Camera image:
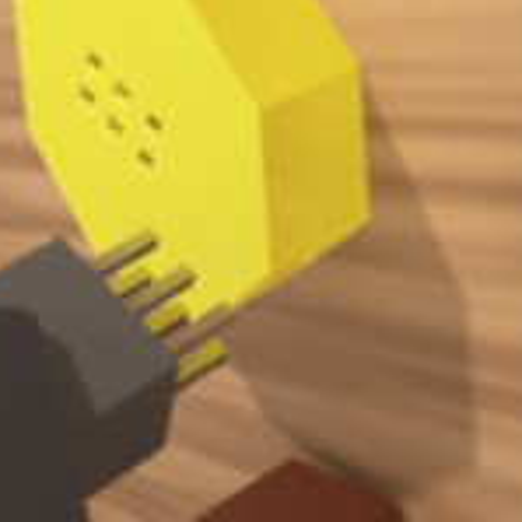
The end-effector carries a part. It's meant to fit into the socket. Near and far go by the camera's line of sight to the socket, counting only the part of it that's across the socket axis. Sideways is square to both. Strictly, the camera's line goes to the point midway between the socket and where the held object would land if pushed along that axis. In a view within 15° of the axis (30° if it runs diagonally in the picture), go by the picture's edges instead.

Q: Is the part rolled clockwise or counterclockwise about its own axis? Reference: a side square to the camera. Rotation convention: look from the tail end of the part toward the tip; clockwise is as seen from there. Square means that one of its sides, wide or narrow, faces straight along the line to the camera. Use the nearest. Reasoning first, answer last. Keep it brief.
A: Across its tip, its midline runs from (144, 251) to (230, 337)
Square to the camera, that would run from (153, 235) to (220, 352)
So it's rolled about 29° counterclockwise
Answer: counterclockwise
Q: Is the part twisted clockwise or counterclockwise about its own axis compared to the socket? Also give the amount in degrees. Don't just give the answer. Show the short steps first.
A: Across its tip, its midline runs from (144, 251) to (230, 337)
Matched to the socket, that would run from (145, 249) to (230, 339)
So it's rolled about 3° counterclockwise
Answer: 3° counterclockwise
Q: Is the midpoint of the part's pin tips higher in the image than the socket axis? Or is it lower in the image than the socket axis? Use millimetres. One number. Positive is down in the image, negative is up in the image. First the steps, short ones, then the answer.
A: Tip at (186, 293), socket at (118, 111)
Gap along the axis ≈ 7.2 mm
Pushed straight in, it lands at (243, 263)
Its miss has a component of 189.9 px down in the image
Scale that way ≈ 10.53 px/mm
Offset = 189.9 / 10.53 = 18.0 mm
Answer: 18.0
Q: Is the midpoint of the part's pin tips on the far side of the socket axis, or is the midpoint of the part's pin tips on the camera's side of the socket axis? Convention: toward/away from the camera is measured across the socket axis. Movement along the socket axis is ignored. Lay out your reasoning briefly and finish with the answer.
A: Tip at (186, 293), socket at (118, 111)
Gap along the axis ≈ 7.2 mm
Pushed straight in, it lands at (243, 263)
Its miss has a component of 47.8 px towards the camera
Scale that way ≈ 5.37 px/mm
Offset = 47.8 / 5.37 = 8.9 mm
Answer: camera's side
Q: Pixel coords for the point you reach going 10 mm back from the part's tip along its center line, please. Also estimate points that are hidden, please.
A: (105, 342)
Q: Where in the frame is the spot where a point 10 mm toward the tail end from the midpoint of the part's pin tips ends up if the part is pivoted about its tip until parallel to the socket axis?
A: (102, 337)
